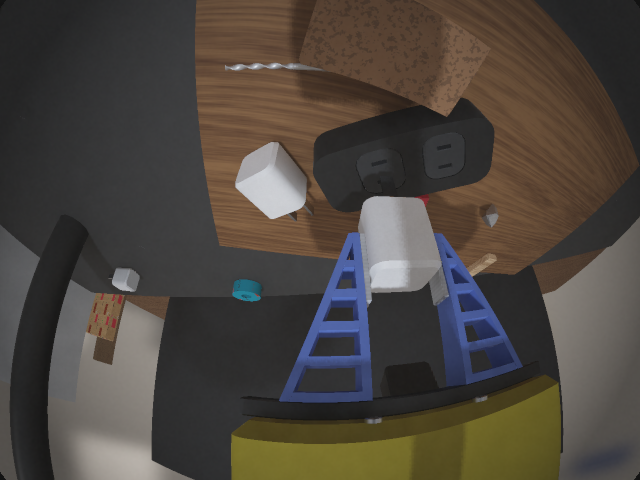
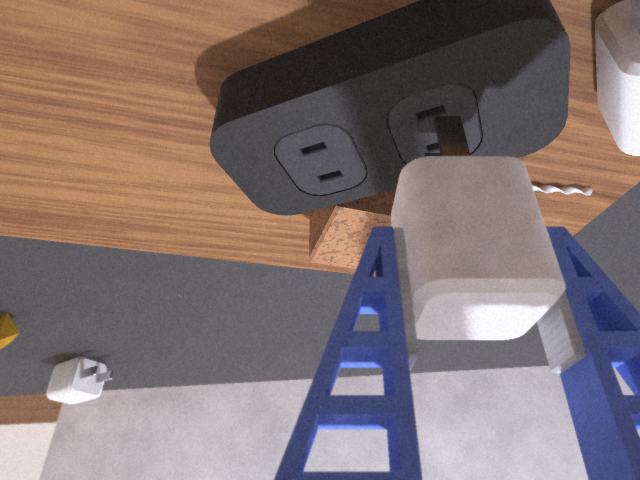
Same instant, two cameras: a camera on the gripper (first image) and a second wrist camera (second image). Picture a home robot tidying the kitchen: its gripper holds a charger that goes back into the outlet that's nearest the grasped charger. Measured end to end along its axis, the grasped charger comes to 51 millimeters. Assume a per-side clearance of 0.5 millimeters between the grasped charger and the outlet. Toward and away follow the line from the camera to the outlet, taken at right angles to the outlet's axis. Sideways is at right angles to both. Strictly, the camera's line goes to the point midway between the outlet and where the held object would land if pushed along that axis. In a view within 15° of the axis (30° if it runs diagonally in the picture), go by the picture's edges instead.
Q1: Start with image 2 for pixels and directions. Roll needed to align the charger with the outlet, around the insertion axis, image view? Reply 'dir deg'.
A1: ccw 23

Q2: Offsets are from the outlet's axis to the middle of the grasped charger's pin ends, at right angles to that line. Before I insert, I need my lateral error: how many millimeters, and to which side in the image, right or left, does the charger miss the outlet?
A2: 1 mm, right

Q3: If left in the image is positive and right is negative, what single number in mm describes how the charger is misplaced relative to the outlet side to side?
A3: -1 mm

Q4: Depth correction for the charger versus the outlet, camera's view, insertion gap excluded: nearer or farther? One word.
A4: farther

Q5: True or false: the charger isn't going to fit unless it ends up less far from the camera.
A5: False
